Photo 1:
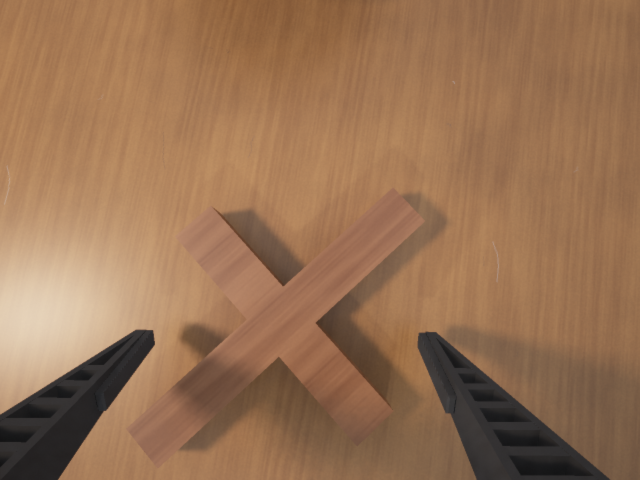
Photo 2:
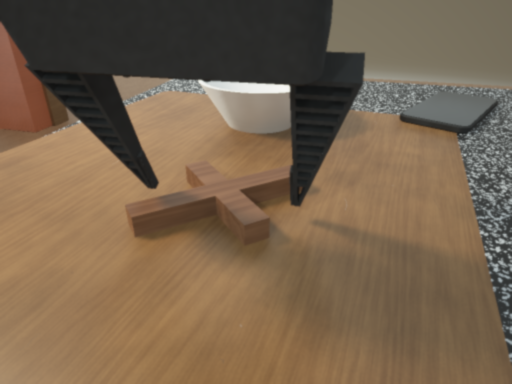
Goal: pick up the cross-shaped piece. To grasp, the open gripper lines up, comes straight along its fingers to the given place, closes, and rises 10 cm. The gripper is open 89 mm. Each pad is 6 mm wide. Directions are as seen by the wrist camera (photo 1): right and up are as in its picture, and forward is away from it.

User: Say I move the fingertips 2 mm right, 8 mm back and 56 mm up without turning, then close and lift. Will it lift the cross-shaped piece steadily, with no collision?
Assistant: No

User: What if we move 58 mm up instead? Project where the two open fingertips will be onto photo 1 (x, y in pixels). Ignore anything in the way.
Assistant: [154, 164] and [417, 166]
